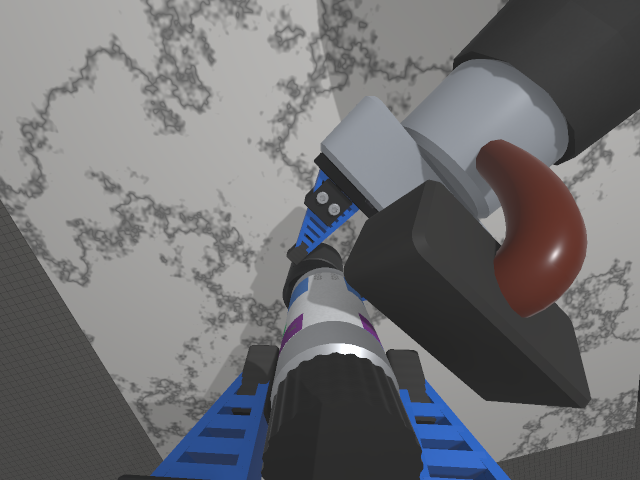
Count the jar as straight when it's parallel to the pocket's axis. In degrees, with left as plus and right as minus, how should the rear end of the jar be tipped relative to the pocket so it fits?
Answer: +3.2°

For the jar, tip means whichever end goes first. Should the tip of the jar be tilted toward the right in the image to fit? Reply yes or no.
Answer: yes

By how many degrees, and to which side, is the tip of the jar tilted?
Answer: 3.2° to the left

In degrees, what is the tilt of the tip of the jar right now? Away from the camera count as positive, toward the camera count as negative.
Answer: +12.7°

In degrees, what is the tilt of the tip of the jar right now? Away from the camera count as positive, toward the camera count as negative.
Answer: +12.7°

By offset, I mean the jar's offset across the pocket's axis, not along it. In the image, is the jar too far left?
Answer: No

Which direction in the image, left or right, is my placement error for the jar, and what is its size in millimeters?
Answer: Right, 5.4 mm

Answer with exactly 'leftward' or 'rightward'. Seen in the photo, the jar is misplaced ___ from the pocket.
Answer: rightward

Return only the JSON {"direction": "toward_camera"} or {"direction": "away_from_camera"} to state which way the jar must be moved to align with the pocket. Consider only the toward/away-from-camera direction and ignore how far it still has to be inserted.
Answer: {"direction": "away_from_camera"}
